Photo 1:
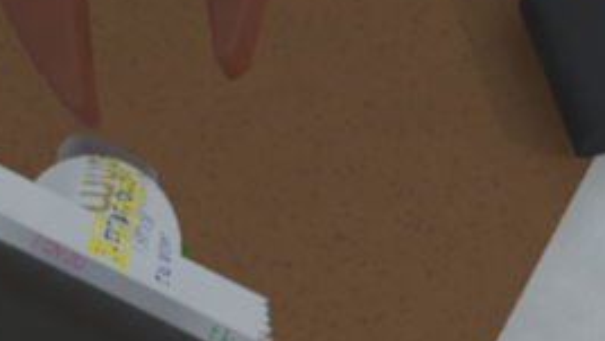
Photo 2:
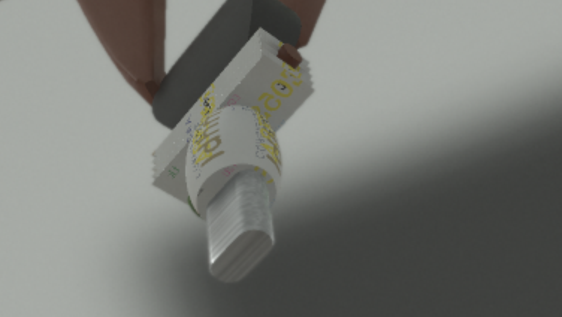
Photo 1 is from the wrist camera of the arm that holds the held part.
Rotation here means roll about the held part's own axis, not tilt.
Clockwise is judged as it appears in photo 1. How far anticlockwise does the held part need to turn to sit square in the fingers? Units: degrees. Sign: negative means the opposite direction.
28

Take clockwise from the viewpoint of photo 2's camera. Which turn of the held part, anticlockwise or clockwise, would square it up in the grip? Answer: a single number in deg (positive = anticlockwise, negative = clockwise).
-28

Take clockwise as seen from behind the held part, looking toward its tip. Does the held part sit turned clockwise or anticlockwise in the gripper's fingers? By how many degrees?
28° clockwise

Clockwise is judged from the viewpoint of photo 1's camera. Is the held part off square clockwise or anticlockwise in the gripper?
Clockwise
